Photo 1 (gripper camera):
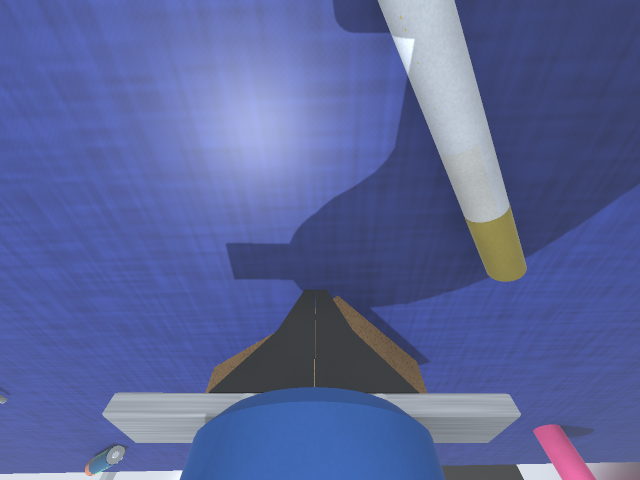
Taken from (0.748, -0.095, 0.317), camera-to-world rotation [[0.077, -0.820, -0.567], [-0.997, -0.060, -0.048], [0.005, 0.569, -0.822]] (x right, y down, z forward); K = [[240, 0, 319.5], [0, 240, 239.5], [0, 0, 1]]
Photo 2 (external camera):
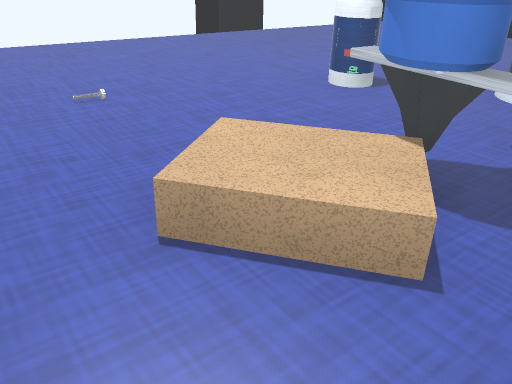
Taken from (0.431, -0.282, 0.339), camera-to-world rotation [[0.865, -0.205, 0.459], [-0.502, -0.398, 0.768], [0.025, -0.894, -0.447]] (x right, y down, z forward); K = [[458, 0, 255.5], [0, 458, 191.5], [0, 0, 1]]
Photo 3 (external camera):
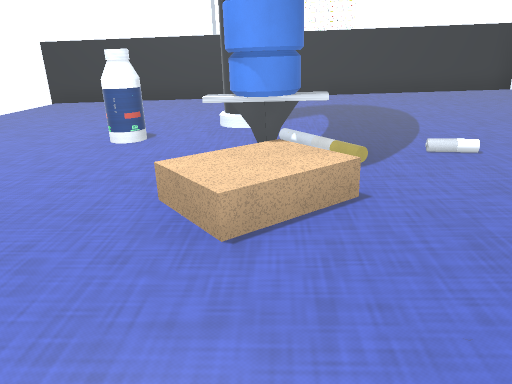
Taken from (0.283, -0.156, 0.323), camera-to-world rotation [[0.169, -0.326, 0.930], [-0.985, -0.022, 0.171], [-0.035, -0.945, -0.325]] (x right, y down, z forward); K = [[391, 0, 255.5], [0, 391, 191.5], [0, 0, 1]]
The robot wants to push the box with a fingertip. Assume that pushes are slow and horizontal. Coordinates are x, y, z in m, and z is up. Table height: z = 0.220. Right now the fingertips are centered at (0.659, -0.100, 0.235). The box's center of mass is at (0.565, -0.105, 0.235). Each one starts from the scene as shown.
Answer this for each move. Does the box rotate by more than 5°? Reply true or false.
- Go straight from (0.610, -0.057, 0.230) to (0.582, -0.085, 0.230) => false
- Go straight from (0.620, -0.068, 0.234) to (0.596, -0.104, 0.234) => true
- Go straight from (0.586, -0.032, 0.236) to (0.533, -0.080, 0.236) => true
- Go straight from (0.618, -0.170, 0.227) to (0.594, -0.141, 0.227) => false
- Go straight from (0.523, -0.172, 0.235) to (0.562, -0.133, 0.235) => true
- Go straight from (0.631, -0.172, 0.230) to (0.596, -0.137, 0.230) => false
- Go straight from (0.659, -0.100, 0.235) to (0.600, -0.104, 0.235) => true
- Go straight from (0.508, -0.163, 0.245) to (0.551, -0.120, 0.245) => false
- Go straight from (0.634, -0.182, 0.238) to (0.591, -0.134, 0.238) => false
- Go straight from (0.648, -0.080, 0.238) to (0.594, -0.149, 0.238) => true
